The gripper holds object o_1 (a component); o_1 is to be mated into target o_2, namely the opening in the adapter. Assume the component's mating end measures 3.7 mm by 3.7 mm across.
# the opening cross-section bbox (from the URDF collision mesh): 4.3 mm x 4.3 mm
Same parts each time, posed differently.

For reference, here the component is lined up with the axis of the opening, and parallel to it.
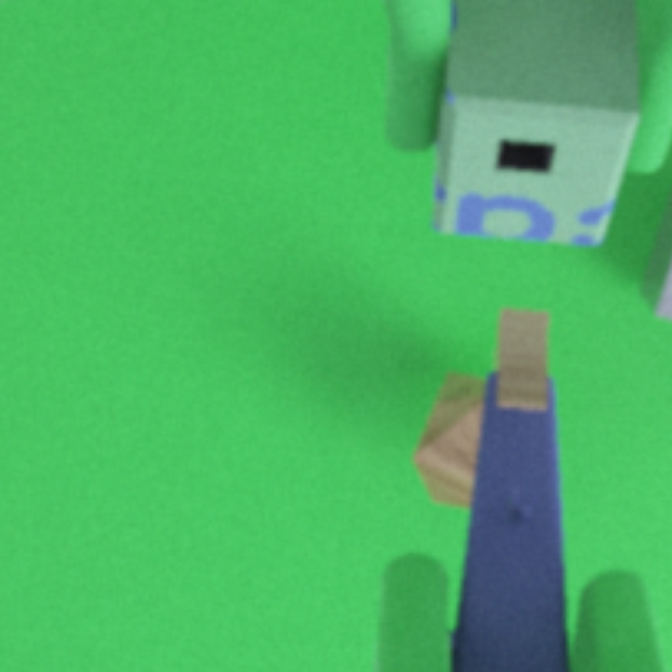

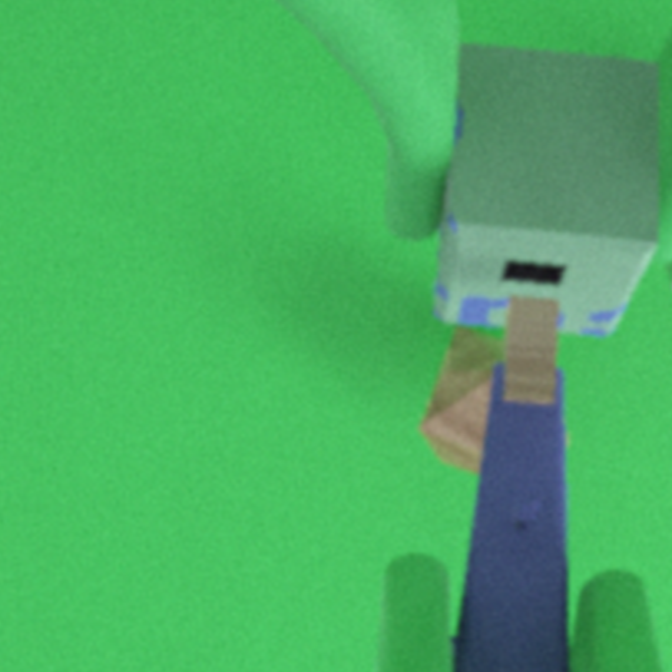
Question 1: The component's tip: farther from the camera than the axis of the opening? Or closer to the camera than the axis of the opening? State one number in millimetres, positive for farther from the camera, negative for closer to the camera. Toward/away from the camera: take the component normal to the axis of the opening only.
0.0

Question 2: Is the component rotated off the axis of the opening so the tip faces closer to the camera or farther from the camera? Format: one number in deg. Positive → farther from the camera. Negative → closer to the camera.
0

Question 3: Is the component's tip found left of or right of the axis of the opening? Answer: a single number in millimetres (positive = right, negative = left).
0.0
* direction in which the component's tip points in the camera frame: [0.09, -0.99, 0.05]

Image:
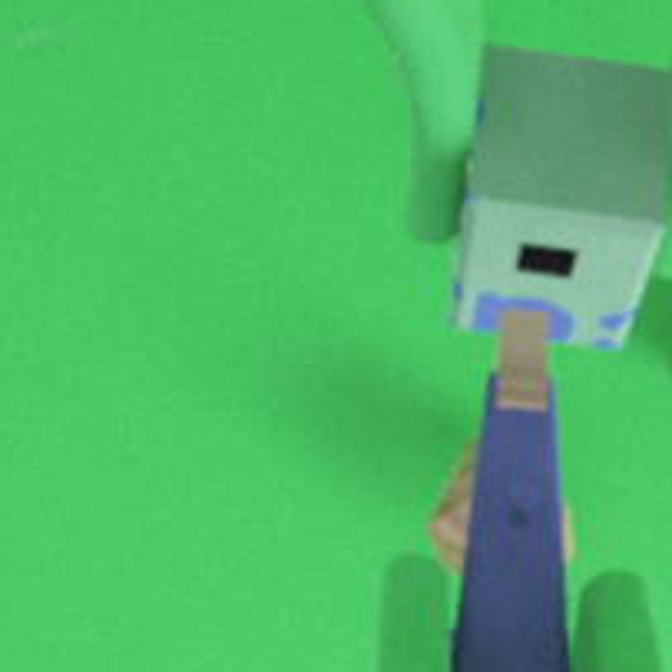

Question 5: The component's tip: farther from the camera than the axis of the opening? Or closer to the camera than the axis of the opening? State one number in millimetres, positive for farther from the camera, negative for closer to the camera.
+0.3

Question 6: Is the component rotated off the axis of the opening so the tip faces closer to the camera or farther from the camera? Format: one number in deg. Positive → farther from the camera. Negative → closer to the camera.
-1

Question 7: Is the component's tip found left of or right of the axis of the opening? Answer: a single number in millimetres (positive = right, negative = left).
-1.5
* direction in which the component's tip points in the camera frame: [0.08, -0.97, 0.21]

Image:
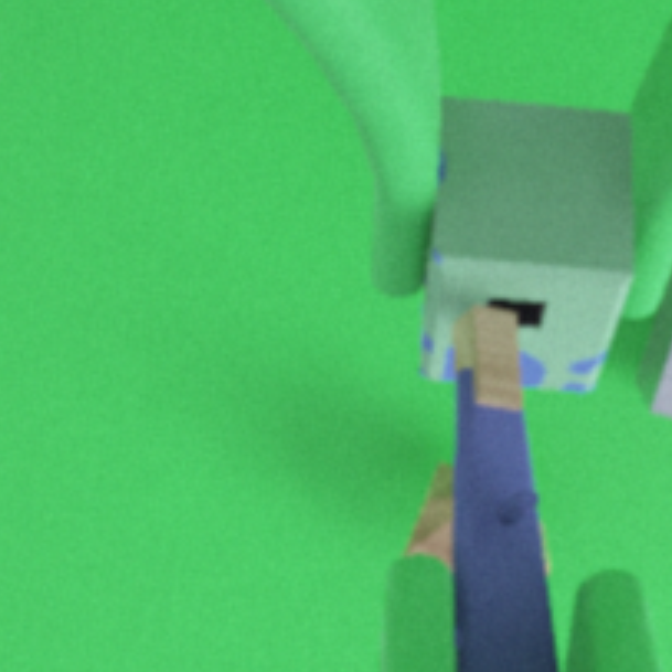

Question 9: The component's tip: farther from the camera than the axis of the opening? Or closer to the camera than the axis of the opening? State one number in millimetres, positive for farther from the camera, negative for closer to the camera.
-1.7

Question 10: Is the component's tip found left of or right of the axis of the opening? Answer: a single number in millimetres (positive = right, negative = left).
-2.5
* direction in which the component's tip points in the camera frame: [-0.01, -0.98, 0.21]

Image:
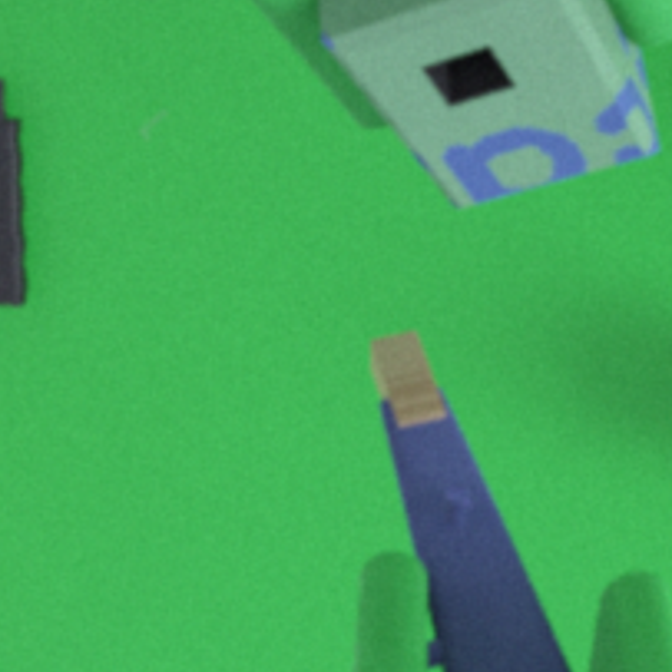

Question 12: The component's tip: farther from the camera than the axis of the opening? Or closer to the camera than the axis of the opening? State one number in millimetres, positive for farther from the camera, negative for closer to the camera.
+32.7

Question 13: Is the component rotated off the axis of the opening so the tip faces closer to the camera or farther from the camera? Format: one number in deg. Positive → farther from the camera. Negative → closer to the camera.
+5

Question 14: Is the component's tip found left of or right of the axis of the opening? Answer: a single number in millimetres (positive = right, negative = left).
-7.2
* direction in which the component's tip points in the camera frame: [-0.24, -0.90, 0.37]

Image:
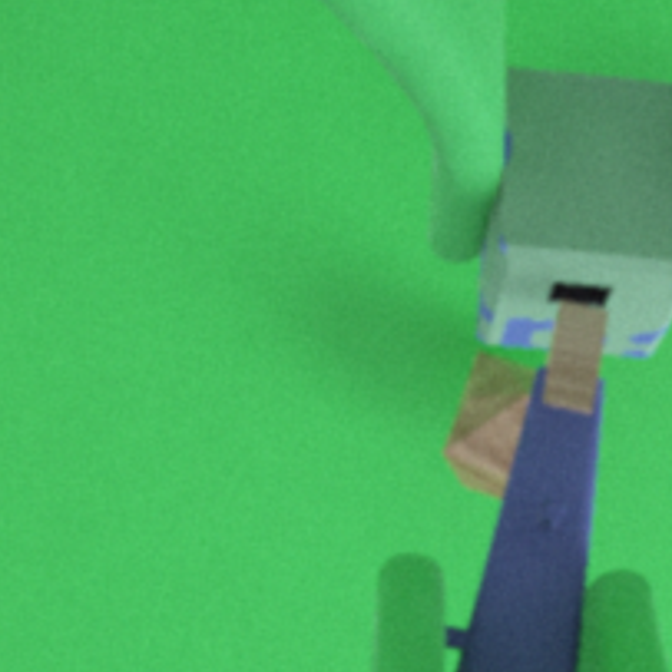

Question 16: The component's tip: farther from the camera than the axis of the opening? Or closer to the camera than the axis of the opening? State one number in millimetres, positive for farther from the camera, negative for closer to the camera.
-1.0

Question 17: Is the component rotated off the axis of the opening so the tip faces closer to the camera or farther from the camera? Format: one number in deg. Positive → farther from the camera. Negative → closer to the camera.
+1

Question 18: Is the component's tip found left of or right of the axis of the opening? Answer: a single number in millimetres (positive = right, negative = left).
+0.2
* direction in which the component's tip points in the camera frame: [0.21, -0.98, 0.07]

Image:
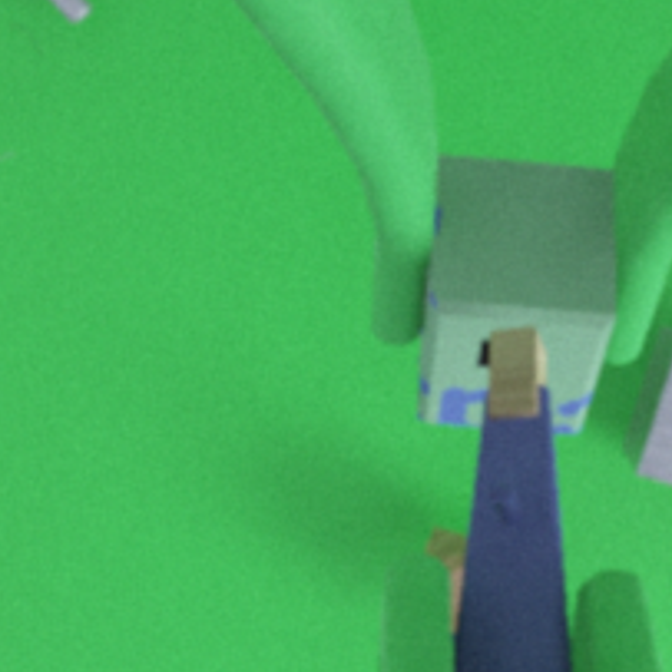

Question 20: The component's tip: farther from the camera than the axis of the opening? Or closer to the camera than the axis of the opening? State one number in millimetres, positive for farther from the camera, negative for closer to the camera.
-7.7

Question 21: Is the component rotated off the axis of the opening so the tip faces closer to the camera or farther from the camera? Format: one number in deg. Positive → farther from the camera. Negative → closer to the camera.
+5

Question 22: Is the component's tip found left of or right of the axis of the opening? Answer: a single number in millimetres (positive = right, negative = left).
+1.0
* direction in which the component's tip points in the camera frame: [0.09, -0.93, 0.35]
